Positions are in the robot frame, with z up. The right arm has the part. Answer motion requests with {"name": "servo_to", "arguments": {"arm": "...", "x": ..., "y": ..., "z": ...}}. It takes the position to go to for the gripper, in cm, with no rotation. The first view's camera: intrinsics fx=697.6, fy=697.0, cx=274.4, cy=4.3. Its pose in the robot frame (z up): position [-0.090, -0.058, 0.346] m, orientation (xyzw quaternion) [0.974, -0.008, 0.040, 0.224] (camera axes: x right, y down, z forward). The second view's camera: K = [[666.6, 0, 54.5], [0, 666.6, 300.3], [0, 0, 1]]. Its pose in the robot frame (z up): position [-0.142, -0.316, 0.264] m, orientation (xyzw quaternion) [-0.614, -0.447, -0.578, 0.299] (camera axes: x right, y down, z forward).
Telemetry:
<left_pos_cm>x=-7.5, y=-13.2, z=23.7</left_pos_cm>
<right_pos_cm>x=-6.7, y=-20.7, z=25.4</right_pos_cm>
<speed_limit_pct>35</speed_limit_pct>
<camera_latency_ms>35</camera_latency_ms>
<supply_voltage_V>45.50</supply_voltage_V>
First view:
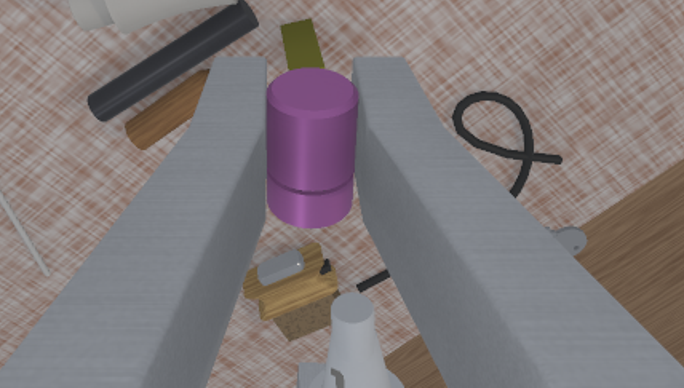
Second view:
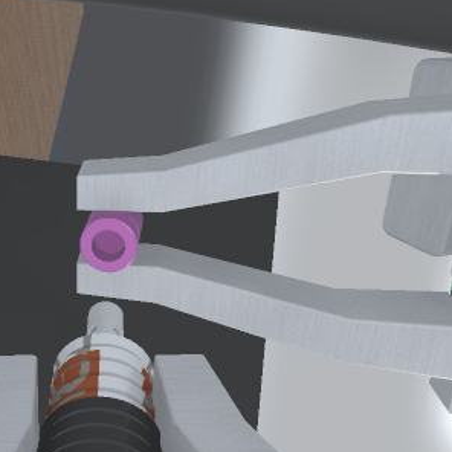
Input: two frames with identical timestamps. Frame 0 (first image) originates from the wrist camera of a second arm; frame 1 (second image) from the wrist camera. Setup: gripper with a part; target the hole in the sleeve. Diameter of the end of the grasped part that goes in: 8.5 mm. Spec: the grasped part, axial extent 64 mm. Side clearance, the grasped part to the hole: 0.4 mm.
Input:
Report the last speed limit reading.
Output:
35%
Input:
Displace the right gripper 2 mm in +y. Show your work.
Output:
Now at x=-6.7, y=-20.7, z=25.4
Move by x=0.0, y=0.2, z=0.0
x: -6.7 + 0.0 = -6.7
y: -20.7 + 0.2 = -20.5
z: 25.4 + 0.0 = 25.4
=> {"name": "servo_to", "arguments": {"arm": "right", "x": -6.7, "y": -20.5, "z": 25.4}}
